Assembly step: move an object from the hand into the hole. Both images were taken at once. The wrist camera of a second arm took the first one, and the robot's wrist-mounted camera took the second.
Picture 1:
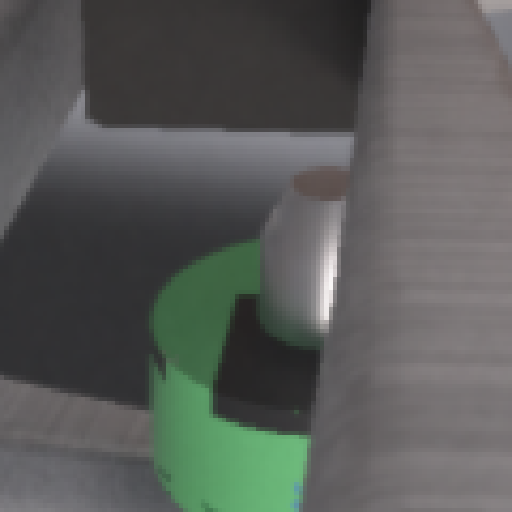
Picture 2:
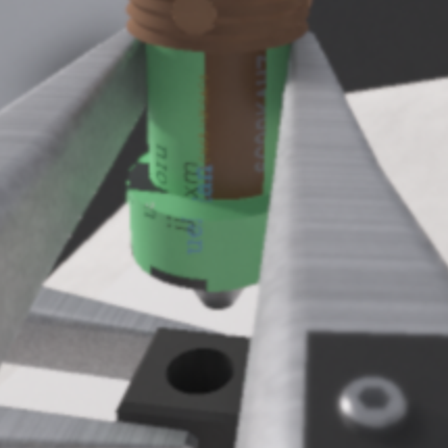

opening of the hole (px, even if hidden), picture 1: (240, 79)
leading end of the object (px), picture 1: (329, 183)
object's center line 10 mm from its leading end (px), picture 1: (326, 268)
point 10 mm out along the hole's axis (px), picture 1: (240, 170)
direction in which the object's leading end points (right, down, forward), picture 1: [0.05, -0.96, -0.29]
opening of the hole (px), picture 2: (200, 370)
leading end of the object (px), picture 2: (219, 299)
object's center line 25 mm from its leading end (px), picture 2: (219, 199)
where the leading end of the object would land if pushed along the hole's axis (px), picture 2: (218, 344)
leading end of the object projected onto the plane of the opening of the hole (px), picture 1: (331, 76)
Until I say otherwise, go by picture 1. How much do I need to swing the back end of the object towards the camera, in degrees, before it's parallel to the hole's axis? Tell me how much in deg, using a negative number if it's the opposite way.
0
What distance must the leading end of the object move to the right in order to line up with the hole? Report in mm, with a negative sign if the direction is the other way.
-9.1
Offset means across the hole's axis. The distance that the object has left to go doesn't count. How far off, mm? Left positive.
-9.1 mm
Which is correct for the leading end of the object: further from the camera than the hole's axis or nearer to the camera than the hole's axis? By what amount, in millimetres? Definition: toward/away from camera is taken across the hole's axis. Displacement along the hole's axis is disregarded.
further, 0.9 mm
